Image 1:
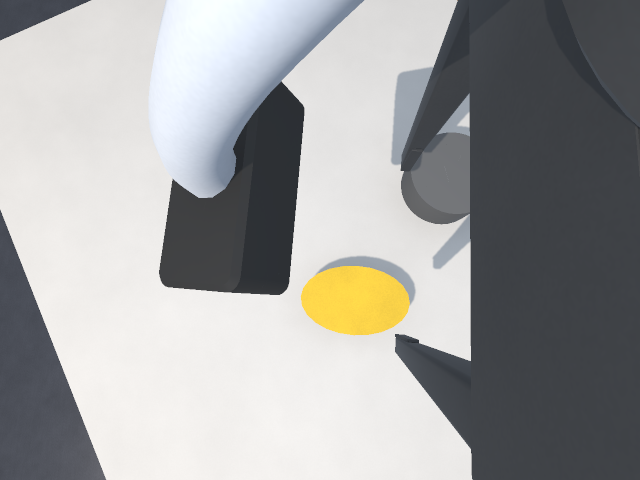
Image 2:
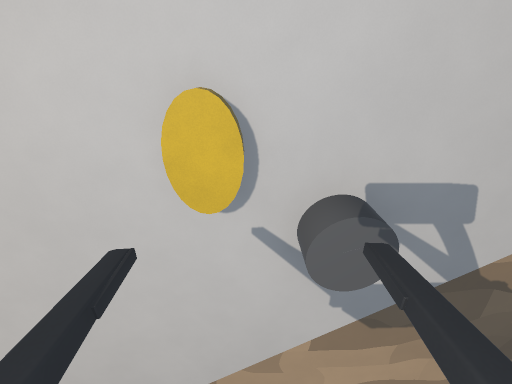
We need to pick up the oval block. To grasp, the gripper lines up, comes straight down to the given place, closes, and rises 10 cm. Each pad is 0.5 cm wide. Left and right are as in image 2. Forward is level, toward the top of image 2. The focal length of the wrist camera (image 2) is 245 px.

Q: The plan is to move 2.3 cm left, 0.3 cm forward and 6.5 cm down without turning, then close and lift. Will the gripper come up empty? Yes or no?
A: No
